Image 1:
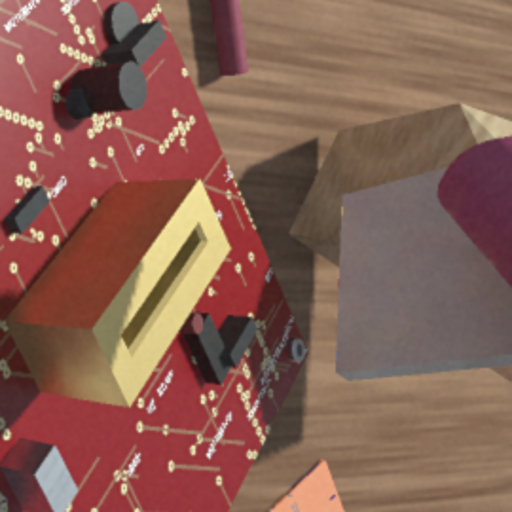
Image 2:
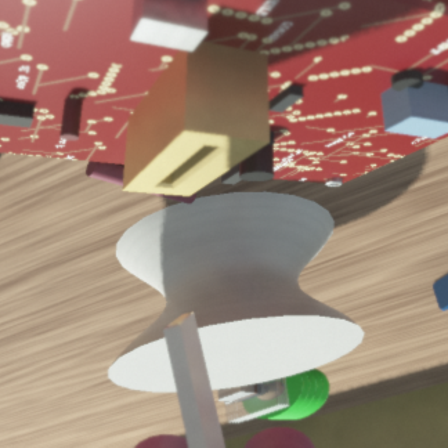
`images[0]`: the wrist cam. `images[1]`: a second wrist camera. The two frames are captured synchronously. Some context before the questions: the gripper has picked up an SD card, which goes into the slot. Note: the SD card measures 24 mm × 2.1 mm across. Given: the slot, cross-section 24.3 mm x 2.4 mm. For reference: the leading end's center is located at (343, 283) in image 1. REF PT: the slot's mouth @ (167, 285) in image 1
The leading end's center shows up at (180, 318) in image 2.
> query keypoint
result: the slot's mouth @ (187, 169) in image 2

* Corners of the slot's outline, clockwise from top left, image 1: (198, 227), (205, 240), (131, 350), (124, 335)
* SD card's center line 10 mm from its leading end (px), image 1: (428, 267)
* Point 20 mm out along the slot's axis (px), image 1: (321, 293)
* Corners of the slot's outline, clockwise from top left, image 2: (158, 186), (206, 146), (223, 148), (171, 187)
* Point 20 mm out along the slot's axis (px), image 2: (182, 303)
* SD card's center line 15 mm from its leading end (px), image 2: (205, 429)
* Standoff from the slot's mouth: 22.0 mm
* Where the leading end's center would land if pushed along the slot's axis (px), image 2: (185, 172)
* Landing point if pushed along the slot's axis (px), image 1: (171, 276)

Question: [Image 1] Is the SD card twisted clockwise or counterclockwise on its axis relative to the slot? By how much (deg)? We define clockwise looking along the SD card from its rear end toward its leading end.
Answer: Counterclockwise, 24°

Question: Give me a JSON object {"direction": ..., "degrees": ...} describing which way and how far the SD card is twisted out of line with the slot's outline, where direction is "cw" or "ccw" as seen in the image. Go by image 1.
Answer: {"direction": "ccw", "degrees": 24}

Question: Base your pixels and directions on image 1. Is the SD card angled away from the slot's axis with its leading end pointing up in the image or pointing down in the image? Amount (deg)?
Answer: Down, 12°

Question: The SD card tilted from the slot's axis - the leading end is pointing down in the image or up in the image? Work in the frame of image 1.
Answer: Down

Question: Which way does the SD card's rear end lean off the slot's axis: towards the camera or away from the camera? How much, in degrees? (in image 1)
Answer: Towards, 10°

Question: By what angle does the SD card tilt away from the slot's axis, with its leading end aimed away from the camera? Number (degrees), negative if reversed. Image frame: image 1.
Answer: +10

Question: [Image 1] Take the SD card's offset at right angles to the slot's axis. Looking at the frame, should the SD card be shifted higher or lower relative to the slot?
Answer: Lower

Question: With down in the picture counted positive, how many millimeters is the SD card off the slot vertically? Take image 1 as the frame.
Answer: -1.4 mm

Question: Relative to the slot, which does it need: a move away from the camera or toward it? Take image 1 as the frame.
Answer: toward

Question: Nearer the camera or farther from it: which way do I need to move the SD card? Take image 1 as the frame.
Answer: Nearer the camera.
